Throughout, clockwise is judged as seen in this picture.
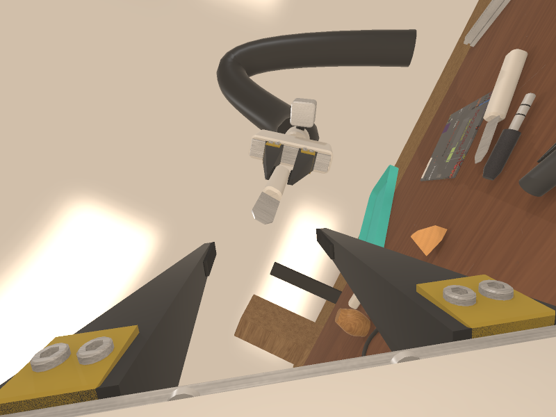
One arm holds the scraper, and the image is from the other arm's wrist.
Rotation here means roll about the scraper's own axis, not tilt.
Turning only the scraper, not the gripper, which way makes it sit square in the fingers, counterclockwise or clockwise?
counterclockwise
